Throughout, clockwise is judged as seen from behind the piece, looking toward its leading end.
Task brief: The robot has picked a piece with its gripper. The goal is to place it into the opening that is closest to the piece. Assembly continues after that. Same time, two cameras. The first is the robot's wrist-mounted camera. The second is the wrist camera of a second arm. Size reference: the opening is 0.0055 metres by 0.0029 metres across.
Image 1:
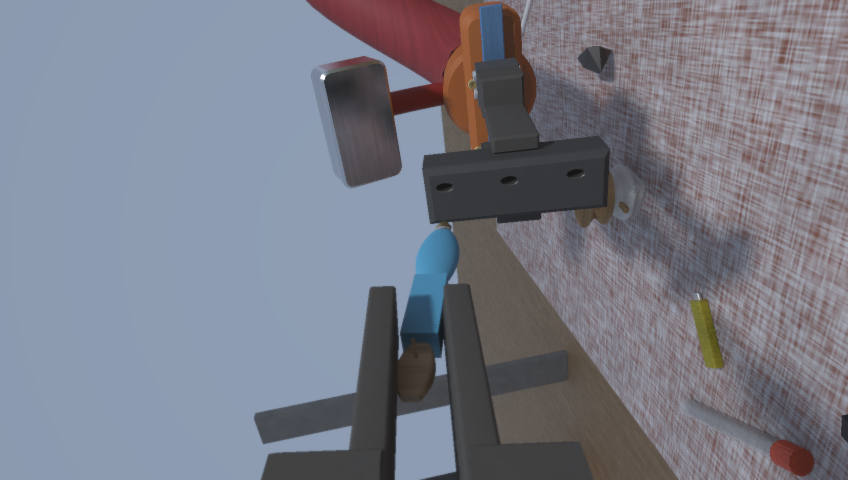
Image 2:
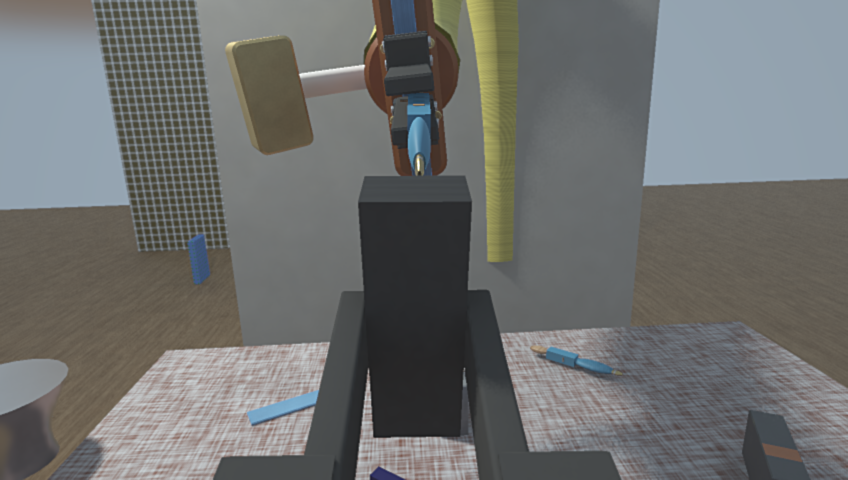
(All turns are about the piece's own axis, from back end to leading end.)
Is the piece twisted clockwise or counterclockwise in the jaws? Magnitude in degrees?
Counterclockwise, 5.6°
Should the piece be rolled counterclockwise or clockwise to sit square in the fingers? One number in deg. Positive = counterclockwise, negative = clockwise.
-5.6
